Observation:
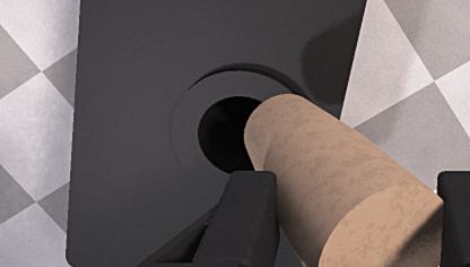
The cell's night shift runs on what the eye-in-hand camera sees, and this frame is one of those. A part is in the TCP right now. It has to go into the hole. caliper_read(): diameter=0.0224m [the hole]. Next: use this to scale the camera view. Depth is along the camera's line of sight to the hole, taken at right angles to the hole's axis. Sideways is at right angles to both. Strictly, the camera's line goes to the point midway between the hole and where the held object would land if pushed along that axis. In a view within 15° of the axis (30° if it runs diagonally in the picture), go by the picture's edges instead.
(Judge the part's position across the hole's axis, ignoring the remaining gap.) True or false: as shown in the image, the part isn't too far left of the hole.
True
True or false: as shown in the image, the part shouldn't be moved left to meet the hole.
False
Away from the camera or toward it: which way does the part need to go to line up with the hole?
away
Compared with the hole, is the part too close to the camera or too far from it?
Too close
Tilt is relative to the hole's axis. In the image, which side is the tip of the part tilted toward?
Left
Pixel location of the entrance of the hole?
x=242, y=137
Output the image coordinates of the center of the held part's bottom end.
x=282, y=130
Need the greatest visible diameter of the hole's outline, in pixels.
90 px
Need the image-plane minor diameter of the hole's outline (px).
79 px
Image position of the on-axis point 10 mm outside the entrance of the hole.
x=233, y=156
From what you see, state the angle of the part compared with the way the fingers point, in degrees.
28 degrees
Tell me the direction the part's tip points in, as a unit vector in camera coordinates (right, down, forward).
[-0.47, -0.31, 0.83]
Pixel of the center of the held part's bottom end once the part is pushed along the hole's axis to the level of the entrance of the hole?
x=290, y=104
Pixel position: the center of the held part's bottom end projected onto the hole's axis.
x=228, y=166
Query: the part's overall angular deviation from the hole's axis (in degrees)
28 degrees
